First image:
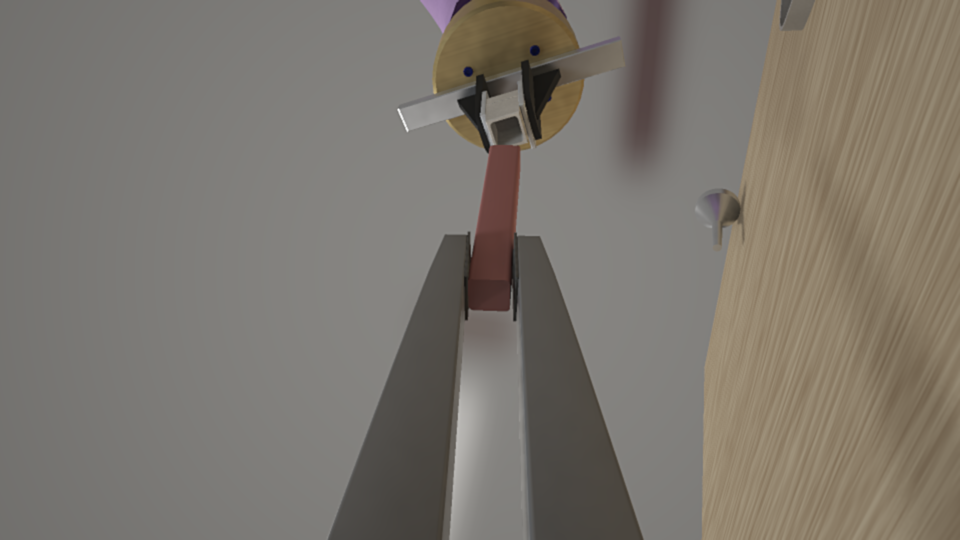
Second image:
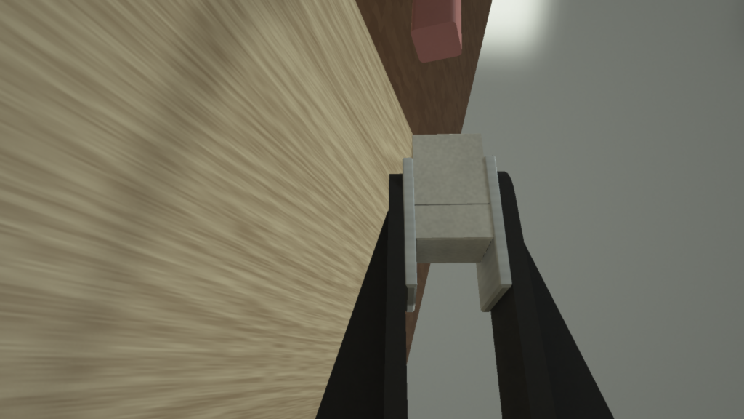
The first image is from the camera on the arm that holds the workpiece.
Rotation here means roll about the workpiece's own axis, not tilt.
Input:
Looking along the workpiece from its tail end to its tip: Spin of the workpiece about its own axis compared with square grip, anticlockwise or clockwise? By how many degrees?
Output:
3° anticlockwise
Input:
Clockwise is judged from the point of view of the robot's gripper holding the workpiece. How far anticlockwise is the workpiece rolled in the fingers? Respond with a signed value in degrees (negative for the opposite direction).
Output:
3
